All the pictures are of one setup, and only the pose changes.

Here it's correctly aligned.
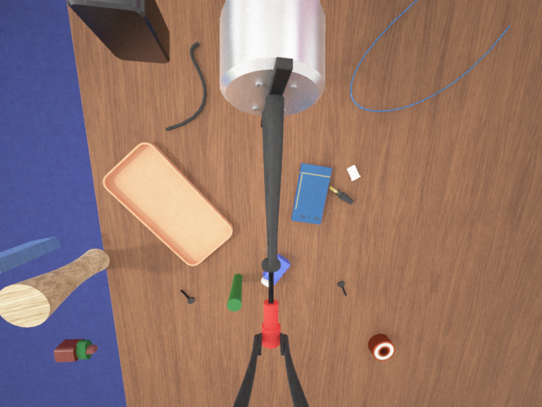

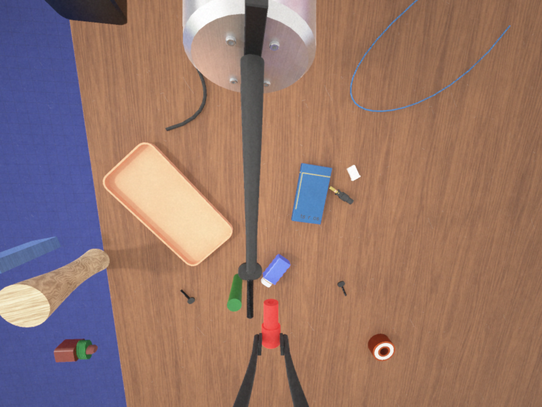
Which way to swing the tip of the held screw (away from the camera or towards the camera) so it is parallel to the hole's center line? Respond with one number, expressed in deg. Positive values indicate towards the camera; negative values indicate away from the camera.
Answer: 0

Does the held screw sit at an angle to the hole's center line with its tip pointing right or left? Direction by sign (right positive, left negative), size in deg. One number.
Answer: 0

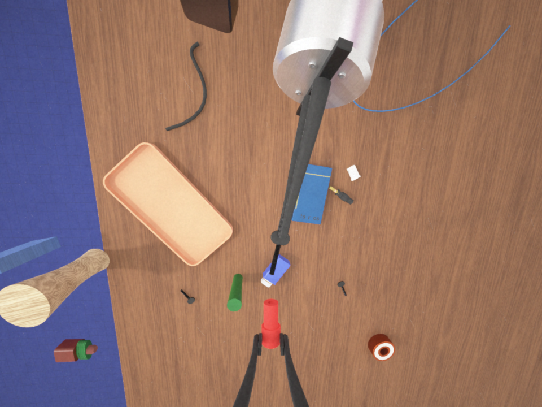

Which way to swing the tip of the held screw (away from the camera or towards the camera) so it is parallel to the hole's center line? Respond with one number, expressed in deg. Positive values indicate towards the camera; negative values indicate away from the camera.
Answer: -4

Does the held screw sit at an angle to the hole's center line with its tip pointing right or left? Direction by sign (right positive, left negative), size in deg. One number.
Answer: -14

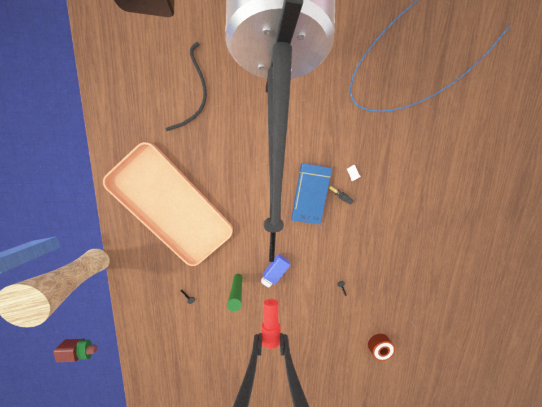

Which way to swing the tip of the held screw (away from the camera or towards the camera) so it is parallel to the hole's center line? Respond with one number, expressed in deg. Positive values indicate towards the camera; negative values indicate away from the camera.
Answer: 9

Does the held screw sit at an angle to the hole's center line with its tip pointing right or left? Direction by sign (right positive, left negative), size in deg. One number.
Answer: -3

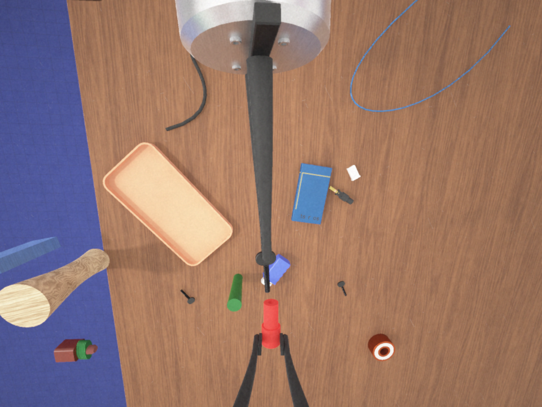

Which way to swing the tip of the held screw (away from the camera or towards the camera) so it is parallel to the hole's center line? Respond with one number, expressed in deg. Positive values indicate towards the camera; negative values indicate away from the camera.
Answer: 16

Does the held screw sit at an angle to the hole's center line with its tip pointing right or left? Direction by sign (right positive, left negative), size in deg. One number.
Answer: 2
